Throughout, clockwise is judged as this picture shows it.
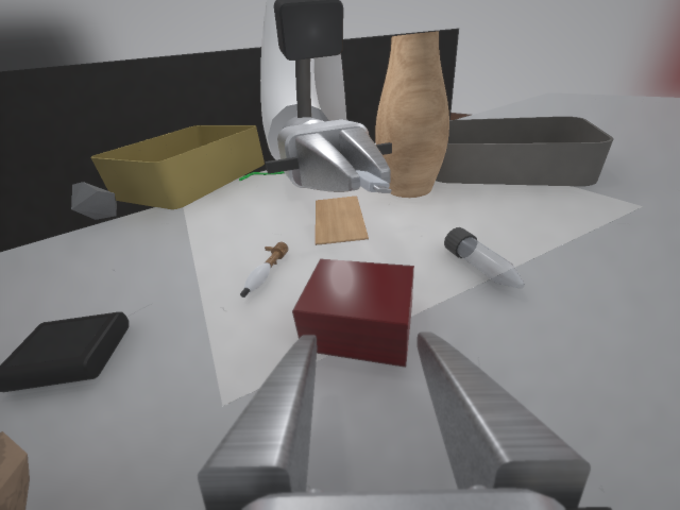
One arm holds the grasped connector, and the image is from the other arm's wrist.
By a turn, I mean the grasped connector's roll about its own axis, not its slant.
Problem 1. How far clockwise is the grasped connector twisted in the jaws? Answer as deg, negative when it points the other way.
14
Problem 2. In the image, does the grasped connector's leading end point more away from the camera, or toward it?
Toward
